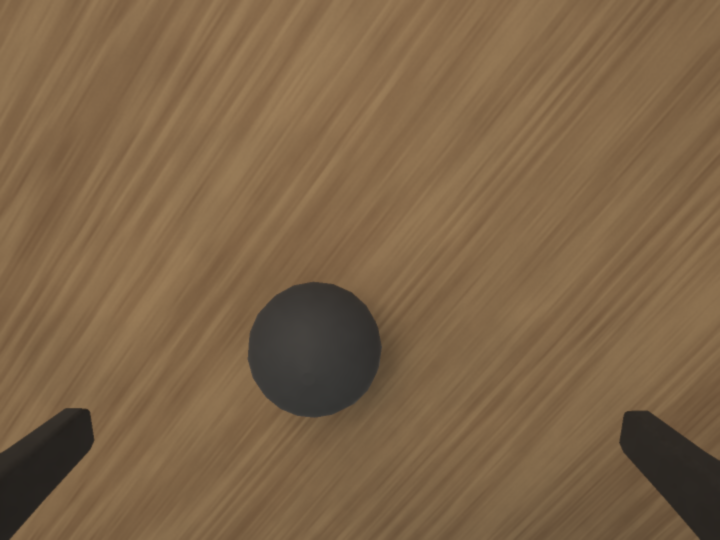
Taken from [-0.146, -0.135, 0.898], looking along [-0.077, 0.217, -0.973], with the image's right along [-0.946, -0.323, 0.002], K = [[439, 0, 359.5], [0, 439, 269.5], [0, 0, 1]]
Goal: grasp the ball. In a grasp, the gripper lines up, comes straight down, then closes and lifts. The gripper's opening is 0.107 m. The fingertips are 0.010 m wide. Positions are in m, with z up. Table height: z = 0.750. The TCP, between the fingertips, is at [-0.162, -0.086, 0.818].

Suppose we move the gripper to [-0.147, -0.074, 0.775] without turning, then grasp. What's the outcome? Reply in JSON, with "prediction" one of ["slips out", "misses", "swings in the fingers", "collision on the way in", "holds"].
{"prediction": "holds"}
